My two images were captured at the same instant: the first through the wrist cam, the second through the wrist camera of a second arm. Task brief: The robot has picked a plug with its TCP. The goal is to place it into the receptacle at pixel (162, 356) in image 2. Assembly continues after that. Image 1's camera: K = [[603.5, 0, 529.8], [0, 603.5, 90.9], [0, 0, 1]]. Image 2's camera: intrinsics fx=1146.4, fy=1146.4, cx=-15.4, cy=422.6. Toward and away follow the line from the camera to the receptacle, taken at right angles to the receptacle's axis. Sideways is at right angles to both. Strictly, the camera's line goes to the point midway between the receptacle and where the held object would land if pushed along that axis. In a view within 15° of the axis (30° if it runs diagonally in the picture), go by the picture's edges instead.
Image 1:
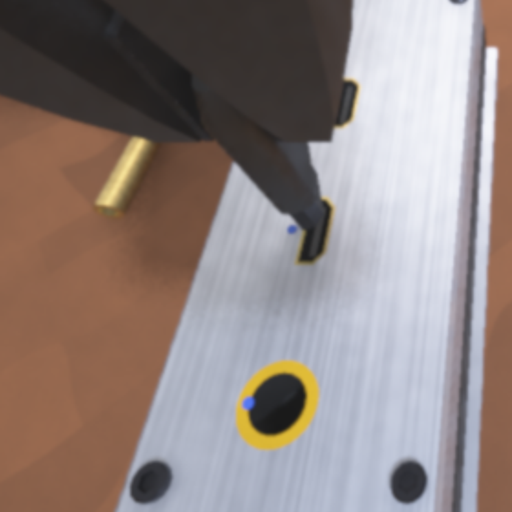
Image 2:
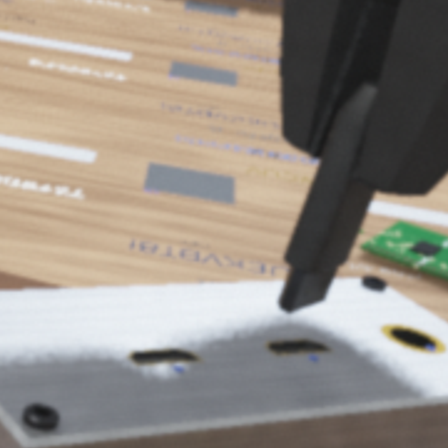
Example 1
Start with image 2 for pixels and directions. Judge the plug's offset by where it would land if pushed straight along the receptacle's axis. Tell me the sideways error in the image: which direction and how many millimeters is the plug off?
Right, 21.4 mm
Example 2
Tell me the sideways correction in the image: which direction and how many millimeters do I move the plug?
Left, 21.4 mm
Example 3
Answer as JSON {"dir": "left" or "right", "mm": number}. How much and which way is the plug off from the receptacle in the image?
{"dir": "right", "mm": 21.4}
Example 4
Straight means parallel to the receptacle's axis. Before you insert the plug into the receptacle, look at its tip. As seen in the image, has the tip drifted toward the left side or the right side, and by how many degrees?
The left side, 2 degrees
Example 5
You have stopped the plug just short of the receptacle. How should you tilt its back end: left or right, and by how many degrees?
Left, 2°
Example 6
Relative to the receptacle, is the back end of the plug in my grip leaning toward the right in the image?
Yes
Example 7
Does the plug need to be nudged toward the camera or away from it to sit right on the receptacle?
Toward it
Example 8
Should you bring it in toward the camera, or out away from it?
In toward the camera
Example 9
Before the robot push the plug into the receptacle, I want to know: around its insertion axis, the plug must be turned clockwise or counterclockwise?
Clockwise
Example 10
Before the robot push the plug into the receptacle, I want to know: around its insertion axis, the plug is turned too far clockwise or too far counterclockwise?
Too far counterclockwise
